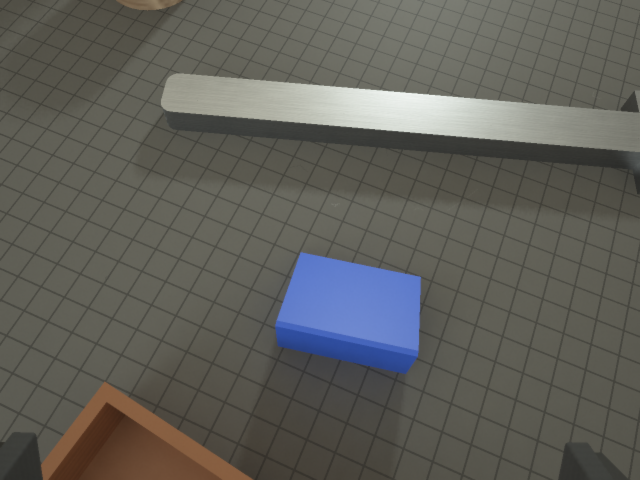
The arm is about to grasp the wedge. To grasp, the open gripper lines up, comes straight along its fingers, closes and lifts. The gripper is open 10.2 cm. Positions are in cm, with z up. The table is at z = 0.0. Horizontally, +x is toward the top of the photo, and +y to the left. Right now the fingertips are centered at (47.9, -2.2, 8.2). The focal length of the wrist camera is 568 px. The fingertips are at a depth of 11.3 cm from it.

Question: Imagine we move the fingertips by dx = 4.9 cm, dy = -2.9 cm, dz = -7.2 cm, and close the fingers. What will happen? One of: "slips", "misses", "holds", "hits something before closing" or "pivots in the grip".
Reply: holds

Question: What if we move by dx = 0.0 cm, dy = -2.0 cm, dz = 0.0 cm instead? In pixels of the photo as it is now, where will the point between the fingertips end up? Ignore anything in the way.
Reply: (403, 470)
